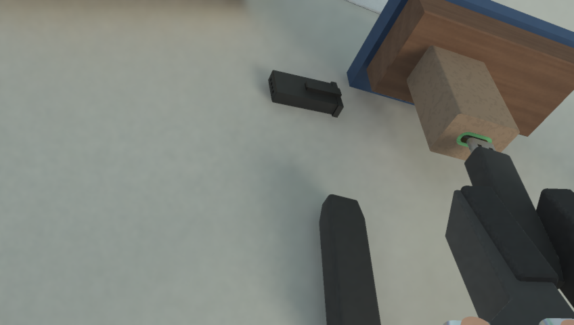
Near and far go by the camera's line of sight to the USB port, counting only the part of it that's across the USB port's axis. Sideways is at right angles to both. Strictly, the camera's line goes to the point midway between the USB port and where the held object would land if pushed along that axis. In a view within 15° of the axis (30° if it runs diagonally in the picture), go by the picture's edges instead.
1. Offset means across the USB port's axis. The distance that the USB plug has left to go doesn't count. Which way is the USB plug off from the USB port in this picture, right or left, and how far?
Right, 1.1 mm

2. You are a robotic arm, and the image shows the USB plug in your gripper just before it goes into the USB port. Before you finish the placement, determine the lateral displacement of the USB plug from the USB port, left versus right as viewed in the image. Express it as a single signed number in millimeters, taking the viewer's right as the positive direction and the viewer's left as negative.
+1.1 mm

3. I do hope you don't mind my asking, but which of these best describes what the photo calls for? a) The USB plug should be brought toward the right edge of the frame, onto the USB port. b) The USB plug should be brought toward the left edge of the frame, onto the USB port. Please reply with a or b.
b

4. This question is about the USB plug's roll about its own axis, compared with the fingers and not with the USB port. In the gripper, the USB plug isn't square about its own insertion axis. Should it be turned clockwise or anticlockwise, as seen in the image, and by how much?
anticlockwise, 17°

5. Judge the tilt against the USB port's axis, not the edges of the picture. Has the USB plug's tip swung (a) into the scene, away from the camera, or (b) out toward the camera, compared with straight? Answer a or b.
a

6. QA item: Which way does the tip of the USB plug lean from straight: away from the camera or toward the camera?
The tip leans 7° away from the camera.
